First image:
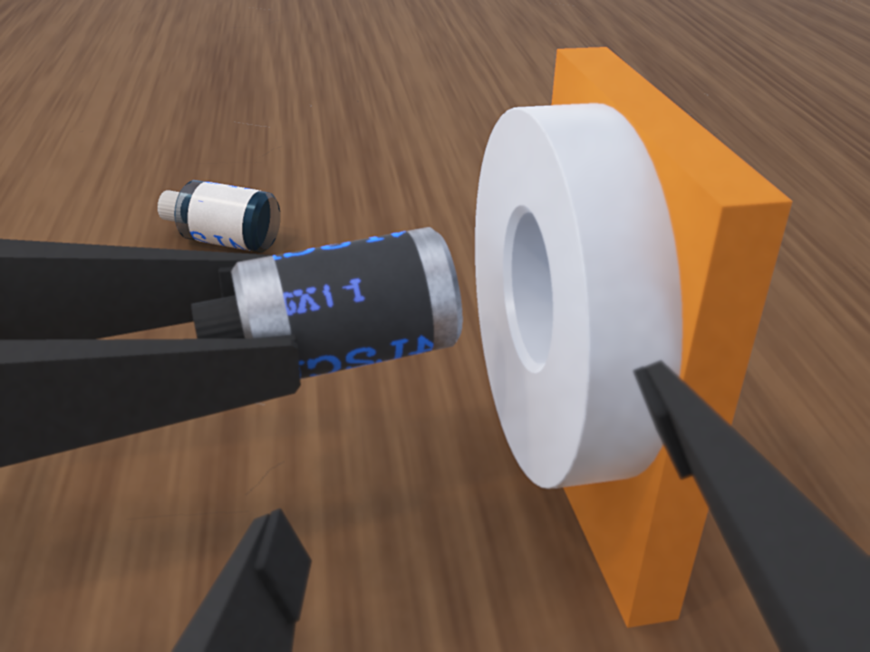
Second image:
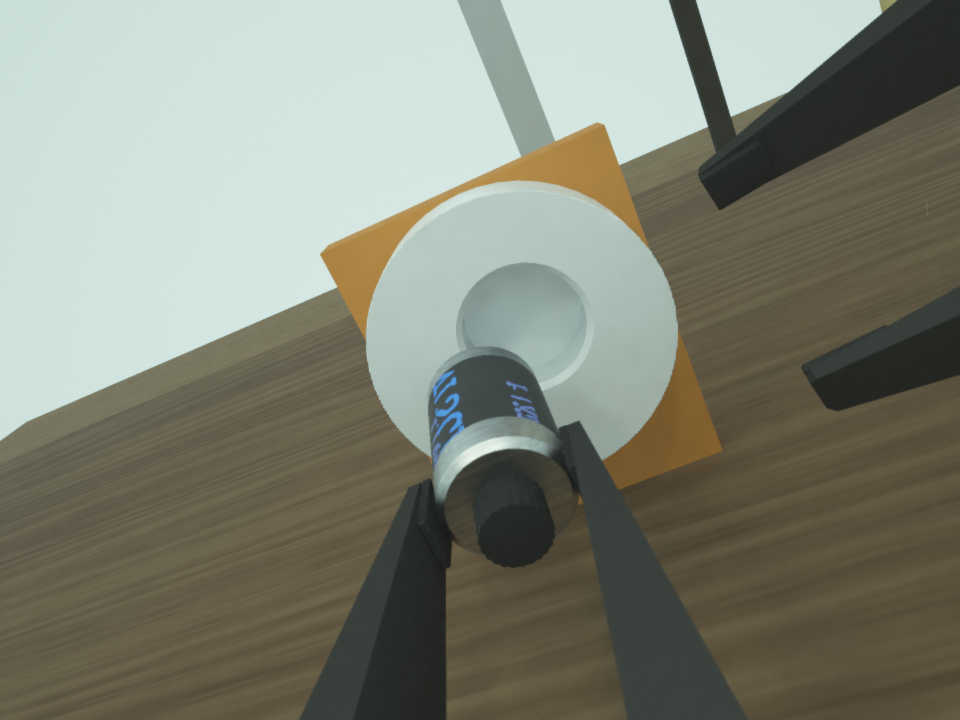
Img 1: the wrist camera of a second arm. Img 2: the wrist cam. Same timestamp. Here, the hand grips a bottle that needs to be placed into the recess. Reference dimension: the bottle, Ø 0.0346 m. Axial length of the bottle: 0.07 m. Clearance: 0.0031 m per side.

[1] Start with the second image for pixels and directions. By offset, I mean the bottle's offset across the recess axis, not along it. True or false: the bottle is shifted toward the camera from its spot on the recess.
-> False
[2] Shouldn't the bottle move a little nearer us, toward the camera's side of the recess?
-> Yes
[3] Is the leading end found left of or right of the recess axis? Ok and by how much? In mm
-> 15.0 mm left
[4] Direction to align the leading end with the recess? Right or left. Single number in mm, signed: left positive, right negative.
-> -15.0
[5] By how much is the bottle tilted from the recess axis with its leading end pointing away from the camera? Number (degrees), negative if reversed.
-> -2.8
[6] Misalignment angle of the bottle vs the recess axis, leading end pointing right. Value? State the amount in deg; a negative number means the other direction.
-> -5.7
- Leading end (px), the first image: [446, 285]
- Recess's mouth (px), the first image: [525, 289]
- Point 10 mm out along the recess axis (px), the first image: [489, 292]
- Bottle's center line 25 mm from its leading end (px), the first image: [360, 303]
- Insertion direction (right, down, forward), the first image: [0.98, -0.09, 0.18]
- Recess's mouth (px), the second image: [524, 330]
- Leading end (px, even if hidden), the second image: [483, 395]
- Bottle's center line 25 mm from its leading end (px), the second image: [492, 435]
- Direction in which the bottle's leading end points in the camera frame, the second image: [-0.10, -0.40, 0.91]
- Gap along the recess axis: 17.4 mm
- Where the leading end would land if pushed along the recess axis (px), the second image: [482, 373]
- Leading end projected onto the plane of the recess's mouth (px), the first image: [505, 280]
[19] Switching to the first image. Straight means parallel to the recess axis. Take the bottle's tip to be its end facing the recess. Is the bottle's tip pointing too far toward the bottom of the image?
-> No
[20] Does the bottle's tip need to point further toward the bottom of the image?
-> Yes
